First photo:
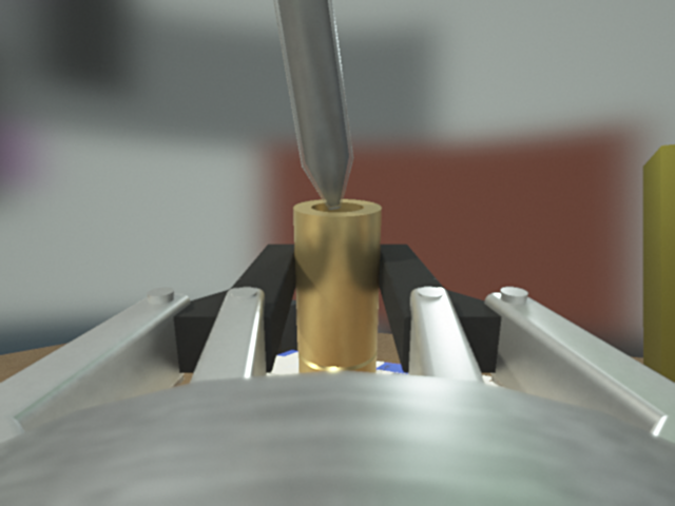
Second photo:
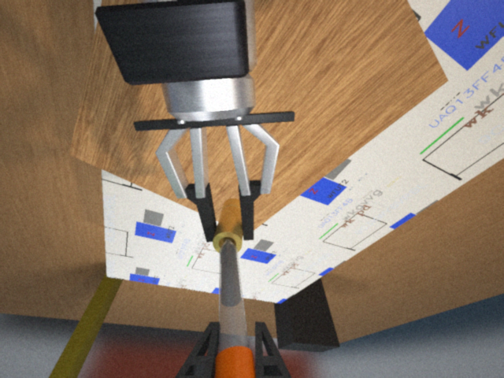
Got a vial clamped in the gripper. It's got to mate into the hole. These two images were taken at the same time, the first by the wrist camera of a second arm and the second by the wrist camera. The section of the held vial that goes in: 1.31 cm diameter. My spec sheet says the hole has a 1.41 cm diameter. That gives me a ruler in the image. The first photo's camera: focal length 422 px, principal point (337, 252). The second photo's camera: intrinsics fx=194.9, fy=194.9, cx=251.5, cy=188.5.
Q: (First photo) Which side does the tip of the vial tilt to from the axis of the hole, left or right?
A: right

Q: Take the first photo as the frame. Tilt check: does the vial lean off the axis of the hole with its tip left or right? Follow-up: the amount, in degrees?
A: right, 8°

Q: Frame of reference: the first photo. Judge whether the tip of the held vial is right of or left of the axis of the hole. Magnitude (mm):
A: left, 0.7 mm

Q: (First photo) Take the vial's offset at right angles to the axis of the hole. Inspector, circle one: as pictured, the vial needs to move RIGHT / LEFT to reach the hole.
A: Right

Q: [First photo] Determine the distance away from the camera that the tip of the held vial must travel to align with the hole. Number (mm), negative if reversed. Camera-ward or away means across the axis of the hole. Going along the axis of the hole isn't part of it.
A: 3.4

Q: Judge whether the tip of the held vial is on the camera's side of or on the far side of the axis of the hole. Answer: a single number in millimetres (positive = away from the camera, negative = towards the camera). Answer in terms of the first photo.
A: -3.4
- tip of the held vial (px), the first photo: (334, 208)
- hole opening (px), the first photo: (337, 207)
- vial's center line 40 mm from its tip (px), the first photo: (308, 39)
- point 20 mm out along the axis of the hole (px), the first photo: (337, 128)
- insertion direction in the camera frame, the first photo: [0.00, 0.95, 0.30]
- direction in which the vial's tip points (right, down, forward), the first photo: [0.15, 0.94, 0.29]
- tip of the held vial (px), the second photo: (227, 240)
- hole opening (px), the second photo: (227, 244)
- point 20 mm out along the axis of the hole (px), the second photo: (224, 263)
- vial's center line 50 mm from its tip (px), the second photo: (231, 299)
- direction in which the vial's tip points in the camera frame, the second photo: [-0.15, -0.40, 0.90]
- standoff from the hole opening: 0.4 mm
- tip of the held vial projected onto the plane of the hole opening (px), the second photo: (227, 240)
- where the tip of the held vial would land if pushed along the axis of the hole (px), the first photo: (334, 209)
